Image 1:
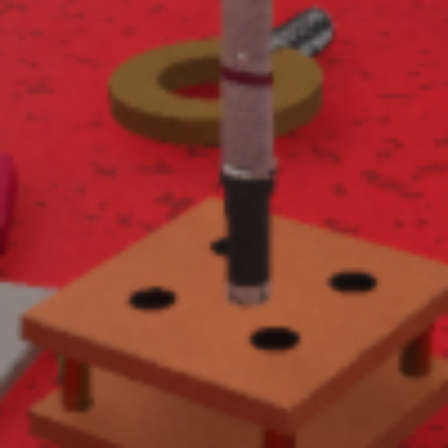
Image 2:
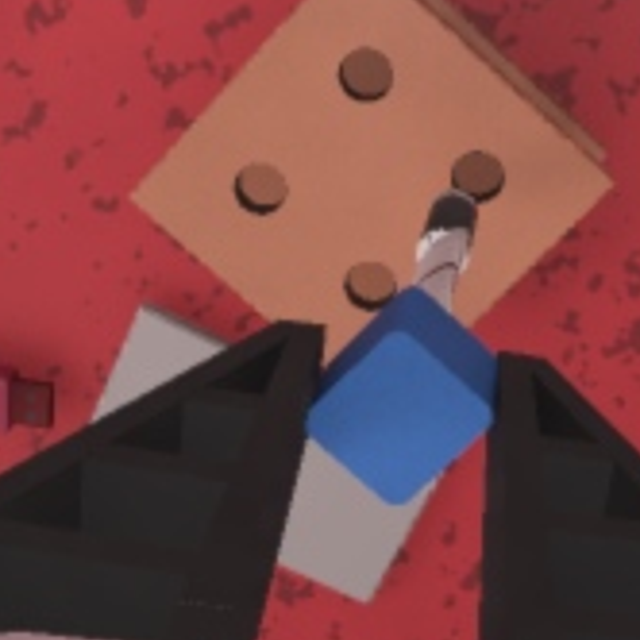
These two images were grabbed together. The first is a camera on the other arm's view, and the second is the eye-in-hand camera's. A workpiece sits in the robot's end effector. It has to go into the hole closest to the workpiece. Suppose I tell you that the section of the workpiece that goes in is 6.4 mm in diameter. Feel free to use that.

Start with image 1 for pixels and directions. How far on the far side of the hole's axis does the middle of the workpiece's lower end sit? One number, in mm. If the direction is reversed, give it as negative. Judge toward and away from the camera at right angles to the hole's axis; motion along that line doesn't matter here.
2.5
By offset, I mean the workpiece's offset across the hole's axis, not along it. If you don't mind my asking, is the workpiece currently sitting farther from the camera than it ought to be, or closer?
farther
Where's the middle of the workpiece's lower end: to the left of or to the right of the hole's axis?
left
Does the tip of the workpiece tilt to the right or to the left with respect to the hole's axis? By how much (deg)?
0°
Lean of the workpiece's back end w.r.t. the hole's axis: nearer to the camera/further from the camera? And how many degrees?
2° further
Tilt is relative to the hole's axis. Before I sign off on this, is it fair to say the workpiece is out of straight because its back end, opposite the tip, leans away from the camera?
Yes
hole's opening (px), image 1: (274, 338)
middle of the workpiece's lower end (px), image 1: (248, 297)
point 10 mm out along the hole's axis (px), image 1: (274, 276)
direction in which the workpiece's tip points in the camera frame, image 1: [0.05, 0.85, 0.52]
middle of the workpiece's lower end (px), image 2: (454, 211)
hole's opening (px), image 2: (477, 177)
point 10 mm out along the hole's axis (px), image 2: (476, 197)
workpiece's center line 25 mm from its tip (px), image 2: (439, 268)
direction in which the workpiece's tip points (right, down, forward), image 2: [0.10, -0.32, 0.94]
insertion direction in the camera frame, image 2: [0.06, -0.33, 0.94]
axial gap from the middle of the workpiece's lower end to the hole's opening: 5.5 mm
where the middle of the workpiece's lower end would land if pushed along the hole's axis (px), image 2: (455, 200)
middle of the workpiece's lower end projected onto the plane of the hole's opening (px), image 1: (248, 330)
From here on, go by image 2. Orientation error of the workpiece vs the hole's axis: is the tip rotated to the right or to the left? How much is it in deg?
2° right
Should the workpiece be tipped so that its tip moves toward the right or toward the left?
Its tip should move toward the left.
